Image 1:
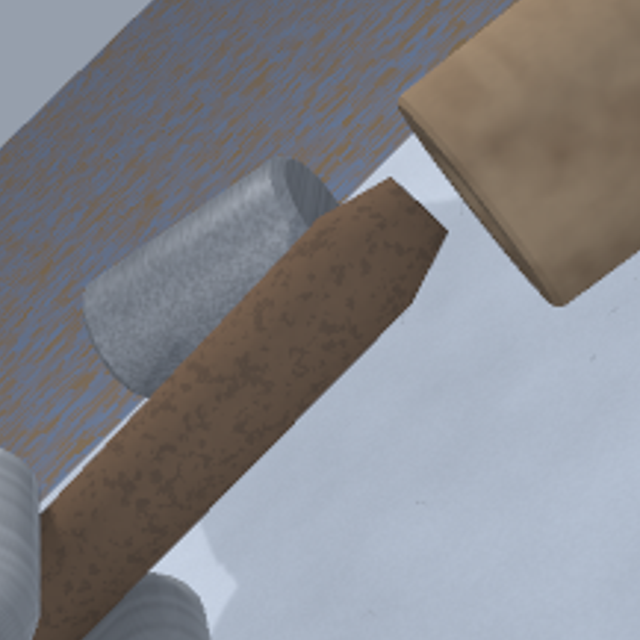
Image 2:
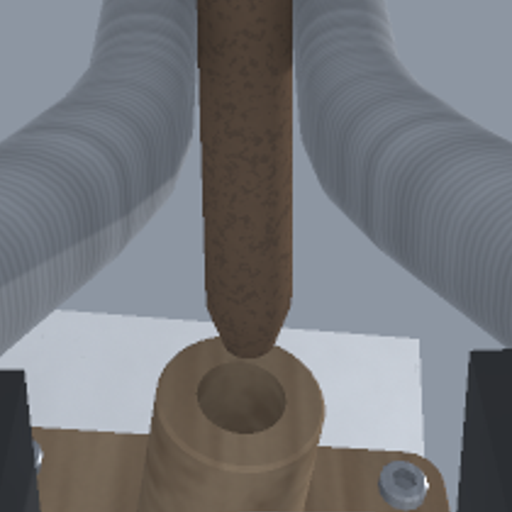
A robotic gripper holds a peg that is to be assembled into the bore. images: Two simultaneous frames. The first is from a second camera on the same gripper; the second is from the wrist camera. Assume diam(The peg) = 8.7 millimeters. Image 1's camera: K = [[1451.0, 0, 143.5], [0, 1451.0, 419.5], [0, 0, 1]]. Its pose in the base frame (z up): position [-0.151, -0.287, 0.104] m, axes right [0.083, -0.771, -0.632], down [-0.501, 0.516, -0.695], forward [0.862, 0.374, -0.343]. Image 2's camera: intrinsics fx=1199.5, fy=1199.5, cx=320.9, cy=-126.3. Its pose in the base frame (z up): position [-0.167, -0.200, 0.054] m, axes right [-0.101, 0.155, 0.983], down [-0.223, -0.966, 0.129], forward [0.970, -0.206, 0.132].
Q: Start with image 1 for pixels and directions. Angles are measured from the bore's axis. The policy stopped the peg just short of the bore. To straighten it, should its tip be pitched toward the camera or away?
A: Its tip should be pitched away from the camera.
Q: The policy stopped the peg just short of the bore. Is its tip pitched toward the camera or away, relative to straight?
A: Its tip is pitched toward the camera.
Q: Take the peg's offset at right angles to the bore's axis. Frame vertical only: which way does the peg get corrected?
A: Toward the bottom
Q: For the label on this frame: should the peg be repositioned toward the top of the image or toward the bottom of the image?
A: Bottom
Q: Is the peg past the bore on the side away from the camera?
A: Yes
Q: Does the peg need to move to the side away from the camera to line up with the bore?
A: No
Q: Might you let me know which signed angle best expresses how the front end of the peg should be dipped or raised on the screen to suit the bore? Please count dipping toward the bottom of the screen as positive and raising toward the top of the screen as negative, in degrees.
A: +9°
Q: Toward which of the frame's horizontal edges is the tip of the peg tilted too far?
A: Toward the top edge
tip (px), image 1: (419, 204)
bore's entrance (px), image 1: (475, 205)
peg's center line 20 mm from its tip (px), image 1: (218, 413)
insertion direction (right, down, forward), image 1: [0.77, -0.60, -0.21]
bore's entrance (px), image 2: (241, 396)
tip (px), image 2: (249, 338)
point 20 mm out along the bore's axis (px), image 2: (272, 236)
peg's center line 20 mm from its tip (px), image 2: (247, 179)
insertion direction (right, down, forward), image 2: [-0.17, 0.91, 0.38]
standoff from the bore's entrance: 2.6 mm
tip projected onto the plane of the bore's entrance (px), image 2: (245, 357)
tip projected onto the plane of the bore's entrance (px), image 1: (450, 180)
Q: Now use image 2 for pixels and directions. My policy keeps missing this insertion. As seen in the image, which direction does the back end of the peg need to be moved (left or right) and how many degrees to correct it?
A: Right, 9 degrees
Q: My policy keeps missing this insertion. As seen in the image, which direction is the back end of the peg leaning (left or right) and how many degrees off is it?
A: Left, 9 degrees
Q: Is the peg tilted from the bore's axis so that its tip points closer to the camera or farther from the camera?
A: farther
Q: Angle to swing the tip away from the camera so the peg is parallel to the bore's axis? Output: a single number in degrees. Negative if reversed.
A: -2
